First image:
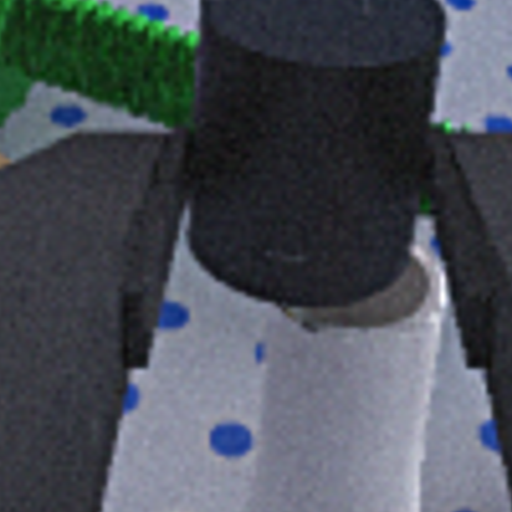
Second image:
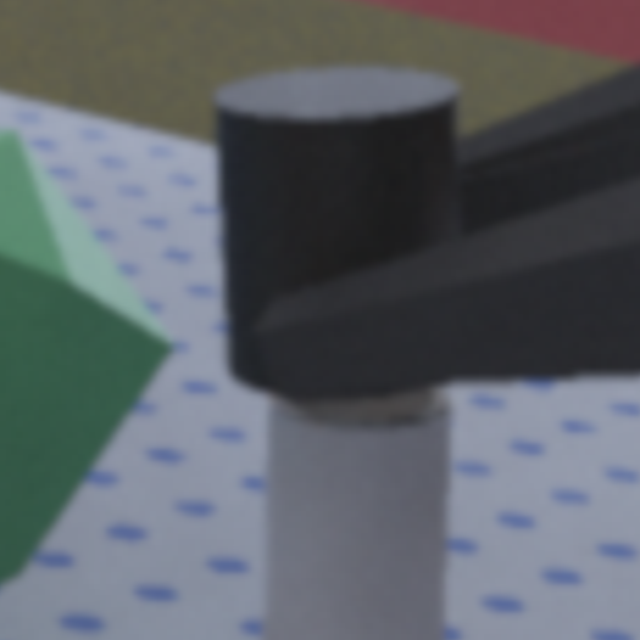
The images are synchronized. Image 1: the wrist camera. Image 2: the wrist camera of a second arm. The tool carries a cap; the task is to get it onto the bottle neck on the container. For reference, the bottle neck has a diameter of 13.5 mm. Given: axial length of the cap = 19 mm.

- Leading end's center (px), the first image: (298, 239)
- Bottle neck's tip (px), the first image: (357, 278)
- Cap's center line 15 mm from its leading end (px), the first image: (318, 62)
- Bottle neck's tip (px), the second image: (359, 396)
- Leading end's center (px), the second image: (346, 368)
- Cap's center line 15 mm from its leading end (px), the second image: (338, 155)
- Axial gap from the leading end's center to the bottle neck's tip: 3 mm
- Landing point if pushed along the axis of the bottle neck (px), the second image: (345, 415)
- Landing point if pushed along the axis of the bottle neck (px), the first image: (296, 275)
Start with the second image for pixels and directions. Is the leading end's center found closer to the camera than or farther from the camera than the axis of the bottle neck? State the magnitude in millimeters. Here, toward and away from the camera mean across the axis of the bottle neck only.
Closer, 5 mm
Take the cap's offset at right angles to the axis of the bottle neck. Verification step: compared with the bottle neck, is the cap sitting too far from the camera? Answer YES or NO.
NO
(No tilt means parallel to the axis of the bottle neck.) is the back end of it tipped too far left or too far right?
left
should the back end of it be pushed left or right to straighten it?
right
